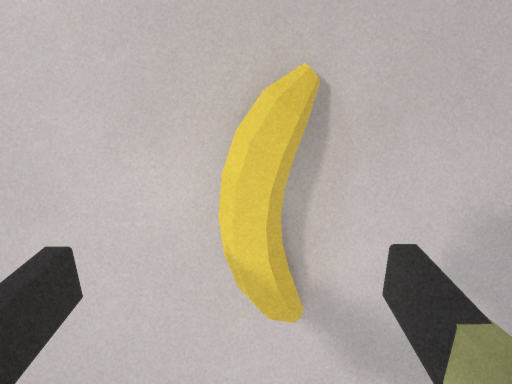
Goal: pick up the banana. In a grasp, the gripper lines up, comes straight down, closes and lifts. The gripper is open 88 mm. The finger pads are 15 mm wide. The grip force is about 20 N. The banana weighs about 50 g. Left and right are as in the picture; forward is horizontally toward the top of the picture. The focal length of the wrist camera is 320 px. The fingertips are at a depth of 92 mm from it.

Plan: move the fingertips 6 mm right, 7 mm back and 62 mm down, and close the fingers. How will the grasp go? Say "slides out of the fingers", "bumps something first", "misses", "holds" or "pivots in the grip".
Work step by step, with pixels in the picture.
Open fingertips: [161, 210] and [346, 209]
Their height above the table: 6 mm
Way in: clear.
The fingers overlap it by 19 mm from their tips.
Width at the pads: 28 mm
Once gripped, the pads press on it head-on.
Weight: about 50 g
Center of mass: [262, 215], 6 mm horizontally from the middle of where it's gripped
The pads can hold that.
Answer: holds
